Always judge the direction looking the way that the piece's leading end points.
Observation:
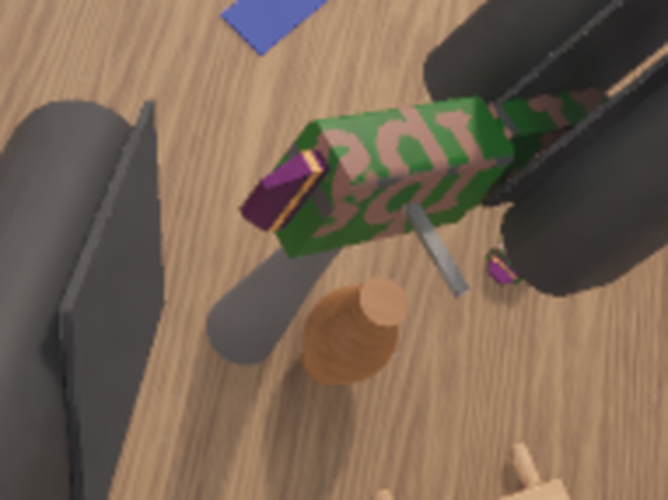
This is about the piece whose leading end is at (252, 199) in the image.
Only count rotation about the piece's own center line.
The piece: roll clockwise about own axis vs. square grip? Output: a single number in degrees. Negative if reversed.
8

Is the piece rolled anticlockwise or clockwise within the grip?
Clockwise
